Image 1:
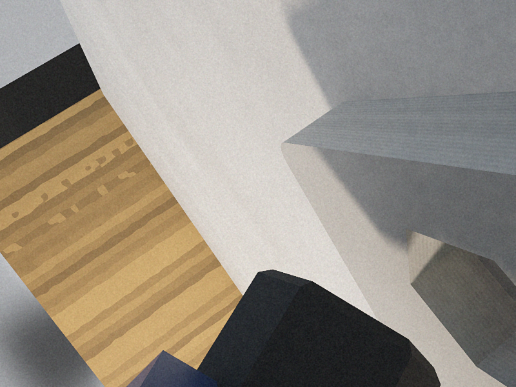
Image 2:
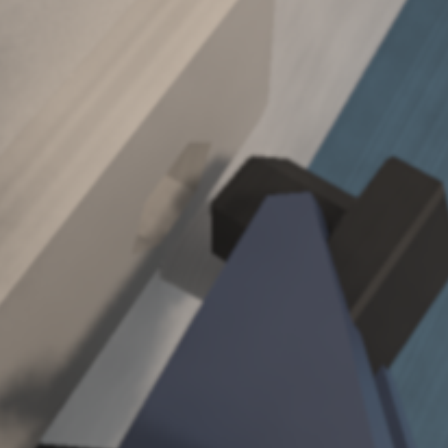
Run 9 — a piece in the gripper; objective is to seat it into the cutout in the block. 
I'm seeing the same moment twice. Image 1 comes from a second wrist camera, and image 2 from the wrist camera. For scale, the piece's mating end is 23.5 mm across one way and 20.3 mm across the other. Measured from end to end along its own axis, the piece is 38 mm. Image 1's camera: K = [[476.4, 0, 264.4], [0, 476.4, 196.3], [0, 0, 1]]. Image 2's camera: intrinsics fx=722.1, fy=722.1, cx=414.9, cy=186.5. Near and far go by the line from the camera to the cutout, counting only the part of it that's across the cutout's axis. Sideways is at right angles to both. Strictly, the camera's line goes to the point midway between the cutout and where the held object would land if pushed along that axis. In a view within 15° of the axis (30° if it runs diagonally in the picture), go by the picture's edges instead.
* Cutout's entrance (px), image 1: [483, 323]
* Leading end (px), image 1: [350, 316]
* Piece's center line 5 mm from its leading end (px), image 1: [328, 355]
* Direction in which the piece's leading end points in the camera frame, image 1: [0.53, -0.82, 0.23]
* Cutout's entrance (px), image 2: [173, 196]
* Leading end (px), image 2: [245, 201]
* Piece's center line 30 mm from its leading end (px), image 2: [369, 278]
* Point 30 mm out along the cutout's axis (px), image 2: [319, 274]
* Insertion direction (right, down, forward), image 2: [-0.88, -0.47, -0.01]
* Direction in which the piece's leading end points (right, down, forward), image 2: [-0.82, -0.45, 0.36]
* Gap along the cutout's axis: 10.4 mm
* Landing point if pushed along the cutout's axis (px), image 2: [198, 175]
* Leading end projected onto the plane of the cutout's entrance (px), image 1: [417, 262]
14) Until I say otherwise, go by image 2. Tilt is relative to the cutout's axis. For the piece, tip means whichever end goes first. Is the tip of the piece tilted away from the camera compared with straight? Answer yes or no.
yes
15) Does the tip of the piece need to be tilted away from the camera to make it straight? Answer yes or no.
no
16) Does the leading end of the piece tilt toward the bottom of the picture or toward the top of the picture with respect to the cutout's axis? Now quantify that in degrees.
Up, 4°
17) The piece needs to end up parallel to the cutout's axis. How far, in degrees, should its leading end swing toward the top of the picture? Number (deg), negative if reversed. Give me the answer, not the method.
-4
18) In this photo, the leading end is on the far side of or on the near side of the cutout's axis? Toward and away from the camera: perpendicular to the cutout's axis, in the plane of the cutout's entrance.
Far side
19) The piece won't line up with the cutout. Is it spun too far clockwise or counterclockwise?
It's spun 6° too far counterclockwise.
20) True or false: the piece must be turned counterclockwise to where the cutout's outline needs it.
False
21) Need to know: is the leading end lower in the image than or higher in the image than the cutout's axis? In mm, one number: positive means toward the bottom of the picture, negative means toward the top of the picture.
-5.5
